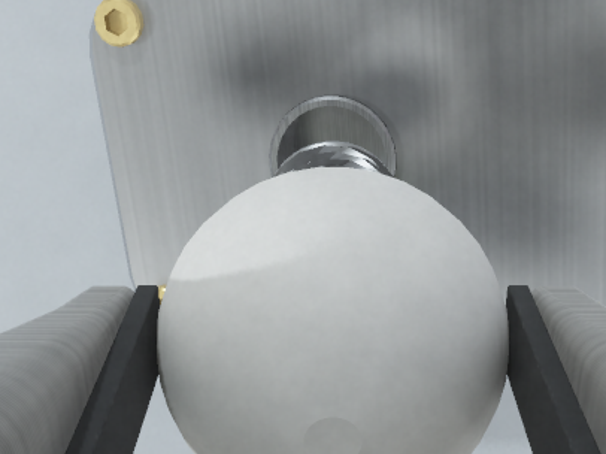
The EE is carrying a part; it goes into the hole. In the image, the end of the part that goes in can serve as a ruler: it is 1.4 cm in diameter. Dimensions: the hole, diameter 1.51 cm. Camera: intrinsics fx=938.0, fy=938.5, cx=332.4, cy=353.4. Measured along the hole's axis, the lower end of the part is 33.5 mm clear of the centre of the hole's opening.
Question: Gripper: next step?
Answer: Tilt the part's tail end 7° to the left and 5° toward the top of the picture, pivoting on its leading end. Move the part 4 mm to the left and 3 mm toward the bottom of the picture. Then slide it straight in.
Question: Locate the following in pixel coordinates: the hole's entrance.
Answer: [331, 162]
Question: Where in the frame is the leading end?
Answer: [332, 204]
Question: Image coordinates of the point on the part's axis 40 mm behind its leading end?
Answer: [332, 418]
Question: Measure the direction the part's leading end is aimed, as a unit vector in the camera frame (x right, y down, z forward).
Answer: [0.00, -0.48, 0.88]
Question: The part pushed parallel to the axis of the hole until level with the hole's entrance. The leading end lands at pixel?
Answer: [364, 142]
